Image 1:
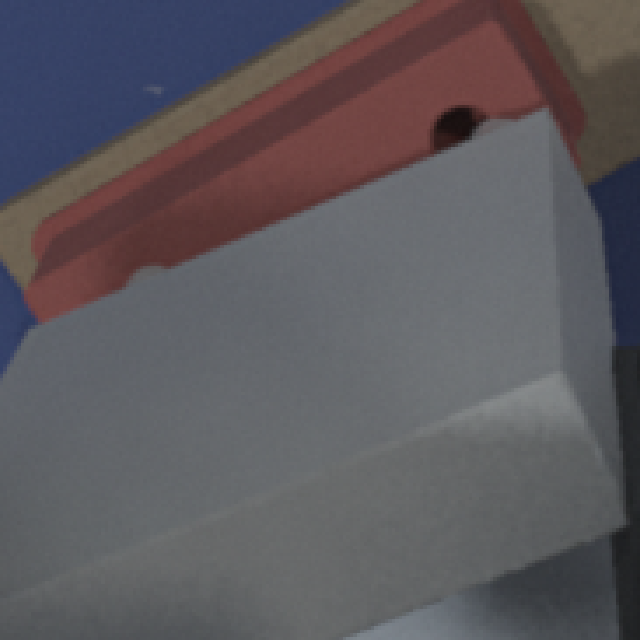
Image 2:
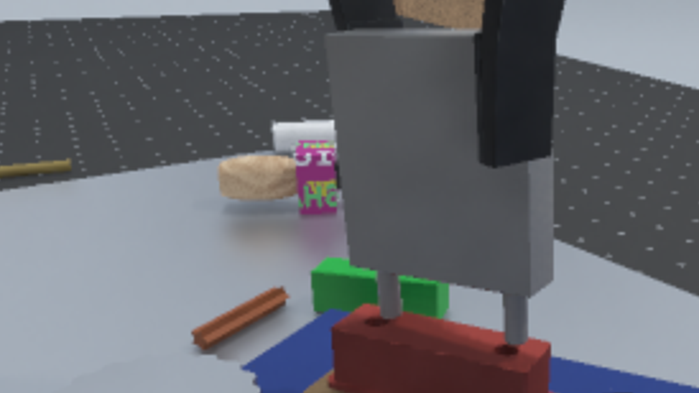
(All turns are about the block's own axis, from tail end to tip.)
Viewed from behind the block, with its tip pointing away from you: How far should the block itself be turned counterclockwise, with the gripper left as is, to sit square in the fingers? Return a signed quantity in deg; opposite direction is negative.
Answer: -24
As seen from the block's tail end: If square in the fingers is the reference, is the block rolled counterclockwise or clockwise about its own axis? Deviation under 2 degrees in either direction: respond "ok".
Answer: counterclockwise
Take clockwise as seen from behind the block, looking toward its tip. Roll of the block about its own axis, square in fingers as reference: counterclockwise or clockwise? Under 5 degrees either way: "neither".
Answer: counterclockwise
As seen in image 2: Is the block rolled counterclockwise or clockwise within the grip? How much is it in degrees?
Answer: 24 degrees counterclockwise
